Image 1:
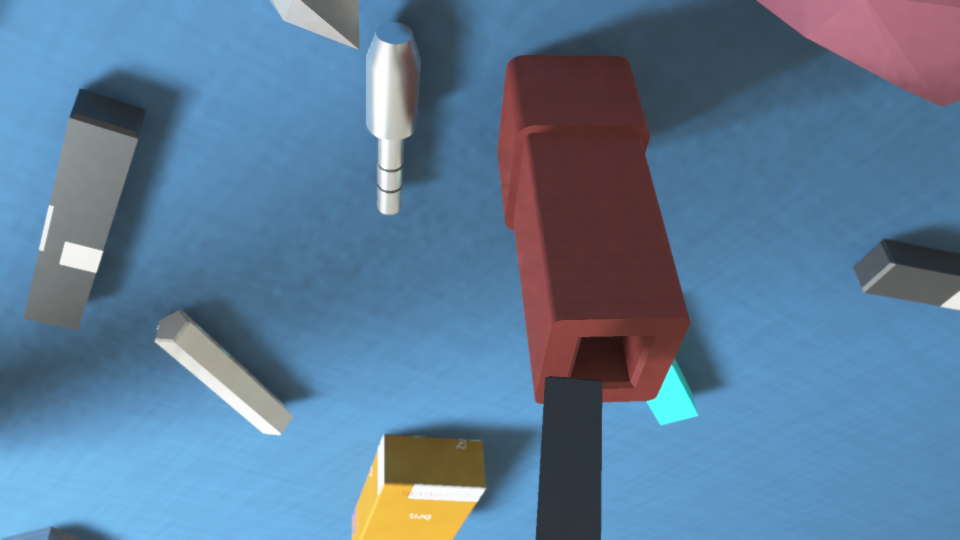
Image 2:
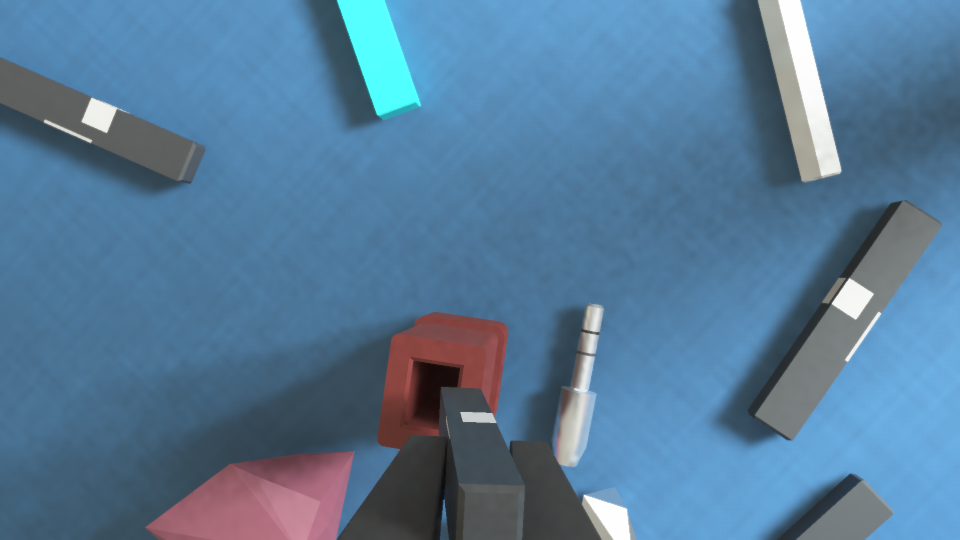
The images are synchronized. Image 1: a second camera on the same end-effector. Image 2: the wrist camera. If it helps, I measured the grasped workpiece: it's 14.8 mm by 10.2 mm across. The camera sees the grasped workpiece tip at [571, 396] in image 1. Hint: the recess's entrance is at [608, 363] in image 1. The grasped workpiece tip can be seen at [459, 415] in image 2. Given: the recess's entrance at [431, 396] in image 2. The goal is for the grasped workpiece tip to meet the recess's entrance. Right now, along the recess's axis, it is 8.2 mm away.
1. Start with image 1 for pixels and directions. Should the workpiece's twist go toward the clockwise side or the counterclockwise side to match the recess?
clockwise
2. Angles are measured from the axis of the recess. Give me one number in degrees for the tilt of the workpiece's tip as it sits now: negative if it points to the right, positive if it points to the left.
-9°
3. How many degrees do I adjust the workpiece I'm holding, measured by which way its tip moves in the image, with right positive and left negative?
-9°
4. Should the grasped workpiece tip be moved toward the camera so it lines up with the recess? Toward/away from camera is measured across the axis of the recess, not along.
no
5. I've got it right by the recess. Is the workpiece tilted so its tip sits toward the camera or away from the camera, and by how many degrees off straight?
Tip away from the camera, 3°
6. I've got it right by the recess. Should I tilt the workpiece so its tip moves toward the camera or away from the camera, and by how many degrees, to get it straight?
Tip toward the camera, 3°
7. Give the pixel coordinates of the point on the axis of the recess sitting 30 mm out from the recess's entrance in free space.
[636, 512]
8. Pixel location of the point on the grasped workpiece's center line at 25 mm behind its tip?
[566, 526]
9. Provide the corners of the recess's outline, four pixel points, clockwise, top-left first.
[582, 339], [649, 338], [631, 385], [569, 387]
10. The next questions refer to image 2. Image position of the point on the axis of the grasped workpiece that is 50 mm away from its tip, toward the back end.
[472, 468]
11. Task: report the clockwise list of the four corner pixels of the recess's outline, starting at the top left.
[412, 360], [459, 368], [450, 432], [403, 425]
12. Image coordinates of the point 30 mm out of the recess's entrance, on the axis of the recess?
[413, 416]
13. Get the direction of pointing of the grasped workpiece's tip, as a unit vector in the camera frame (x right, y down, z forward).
[-0.08, -0.03, 1.00]
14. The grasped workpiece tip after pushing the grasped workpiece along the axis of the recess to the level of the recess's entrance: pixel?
[462, 410]
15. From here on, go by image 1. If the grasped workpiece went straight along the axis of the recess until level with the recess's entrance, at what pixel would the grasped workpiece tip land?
[565, 358]
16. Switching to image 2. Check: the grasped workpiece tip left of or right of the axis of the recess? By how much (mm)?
right, 8 mm
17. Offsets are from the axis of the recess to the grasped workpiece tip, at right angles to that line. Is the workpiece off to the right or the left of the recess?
It's off to the right.
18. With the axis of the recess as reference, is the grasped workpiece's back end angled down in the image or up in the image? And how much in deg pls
down, 2 deg
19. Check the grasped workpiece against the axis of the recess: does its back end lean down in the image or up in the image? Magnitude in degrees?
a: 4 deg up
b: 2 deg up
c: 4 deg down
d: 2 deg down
d
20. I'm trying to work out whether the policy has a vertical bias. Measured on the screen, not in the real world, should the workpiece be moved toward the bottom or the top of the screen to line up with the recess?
Top
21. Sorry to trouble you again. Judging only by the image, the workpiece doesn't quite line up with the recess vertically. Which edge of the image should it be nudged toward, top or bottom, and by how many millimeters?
Top, 3 mm
